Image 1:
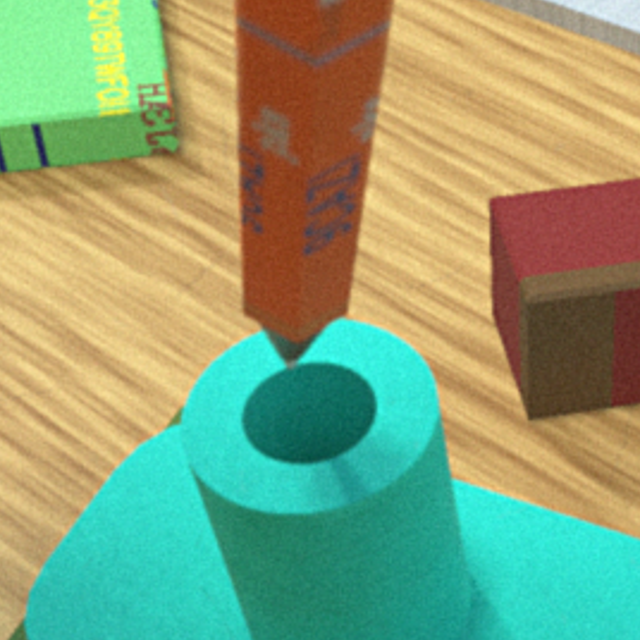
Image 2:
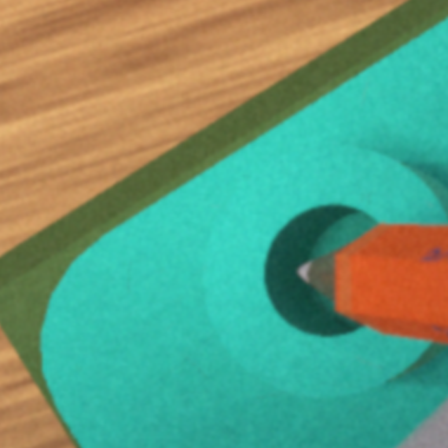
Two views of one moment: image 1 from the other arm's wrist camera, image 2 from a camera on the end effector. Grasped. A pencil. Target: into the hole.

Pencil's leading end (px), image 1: (289, 363)
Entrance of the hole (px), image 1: (309, 412)
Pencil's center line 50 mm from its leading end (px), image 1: (306, 84)
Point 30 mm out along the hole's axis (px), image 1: (235, 127)
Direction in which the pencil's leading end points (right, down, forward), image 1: [-0.15, 0.12, 0.98]
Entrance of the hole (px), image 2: (331, 270)
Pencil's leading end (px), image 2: (303, 271)
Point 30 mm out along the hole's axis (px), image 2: (273, 270)
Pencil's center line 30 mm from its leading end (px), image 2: (439, 283)
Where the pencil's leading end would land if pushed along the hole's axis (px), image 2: (311, 271)
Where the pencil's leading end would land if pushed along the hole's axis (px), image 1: (299, 400)

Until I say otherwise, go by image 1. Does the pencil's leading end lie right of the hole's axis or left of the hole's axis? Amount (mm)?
Left, 0.6 mm

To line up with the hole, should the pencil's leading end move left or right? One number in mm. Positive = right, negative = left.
0.6

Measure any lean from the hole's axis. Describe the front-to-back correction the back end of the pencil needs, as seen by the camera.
Leaning away from the camera

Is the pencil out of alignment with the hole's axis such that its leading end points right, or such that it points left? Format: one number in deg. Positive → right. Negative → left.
-6

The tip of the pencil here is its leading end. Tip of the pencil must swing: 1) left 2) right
2

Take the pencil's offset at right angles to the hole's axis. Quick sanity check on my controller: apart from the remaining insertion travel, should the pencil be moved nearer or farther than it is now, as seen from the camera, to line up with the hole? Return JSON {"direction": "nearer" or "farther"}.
{"direction": "nearer"}

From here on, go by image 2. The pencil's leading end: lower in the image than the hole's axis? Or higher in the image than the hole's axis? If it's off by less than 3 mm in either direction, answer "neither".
neither
